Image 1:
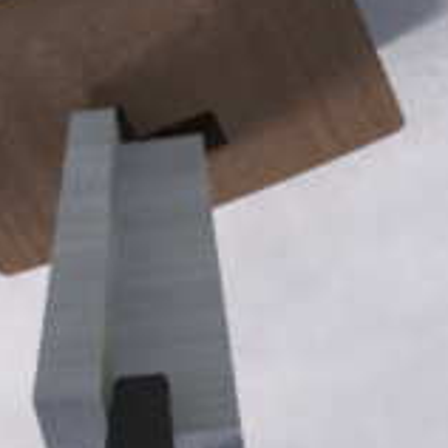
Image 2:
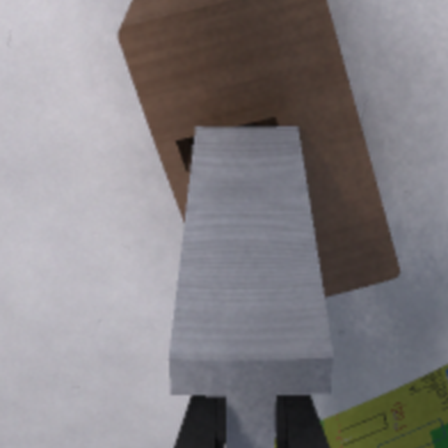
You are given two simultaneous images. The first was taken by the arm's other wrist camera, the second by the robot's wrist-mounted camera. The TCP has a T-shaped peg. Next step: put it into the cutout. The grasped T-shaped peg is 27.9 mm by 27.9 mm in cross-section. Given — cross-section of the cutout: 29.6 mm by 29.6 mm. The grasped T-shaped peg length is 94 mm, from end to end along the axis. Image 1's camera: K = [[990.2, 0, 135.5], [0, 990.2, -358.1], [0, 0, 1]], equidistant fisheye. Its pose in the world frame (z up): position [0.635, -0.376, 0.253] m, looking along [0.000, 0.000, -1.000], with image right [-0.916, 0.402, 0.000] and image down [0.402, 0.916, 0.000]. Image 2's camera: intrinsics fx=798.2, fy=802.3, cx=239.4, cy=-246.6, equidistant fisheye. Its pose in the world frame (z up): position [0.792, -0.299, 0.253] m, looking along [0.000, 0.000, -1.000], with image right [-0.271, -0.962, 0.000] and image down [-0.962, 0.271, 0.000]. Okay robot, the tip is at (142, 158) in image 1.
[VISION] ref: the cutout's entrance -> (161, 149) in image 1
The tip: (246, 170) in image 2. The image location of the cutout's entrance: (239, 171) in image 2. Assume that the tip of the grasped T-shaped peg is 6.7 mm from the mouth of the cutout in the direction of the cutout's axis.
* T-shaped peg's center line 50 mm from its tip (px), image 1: (144, 287)
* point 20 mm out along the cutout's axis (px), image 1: (163, 193)
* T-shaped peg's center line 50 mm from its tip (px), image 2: (248, 274)
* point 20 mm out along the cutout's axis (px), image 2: (239, 207)
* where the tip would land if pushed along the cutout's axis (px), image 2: (246, 159)
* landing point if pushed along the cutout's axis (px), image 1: (142, 144)

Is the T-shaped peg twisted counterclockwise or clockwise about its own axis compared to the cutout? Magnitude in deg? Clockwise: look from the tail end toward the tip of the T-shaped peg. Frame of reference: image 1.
clockwise, 16 deg

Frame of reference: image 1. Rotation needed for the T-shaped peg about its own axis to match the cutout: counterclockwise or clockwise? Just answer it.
counterclockwise
